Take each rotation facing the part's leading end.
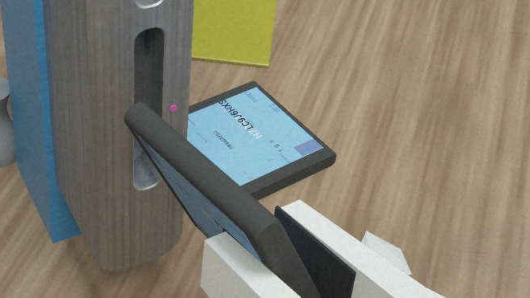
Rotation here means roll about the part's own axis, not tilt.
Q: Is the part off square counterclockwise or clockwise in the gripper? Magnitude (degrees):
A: clockwise, 30 degrees
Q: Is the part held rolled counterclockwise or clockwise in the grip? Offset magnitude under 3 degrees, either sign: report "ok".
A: clockwise
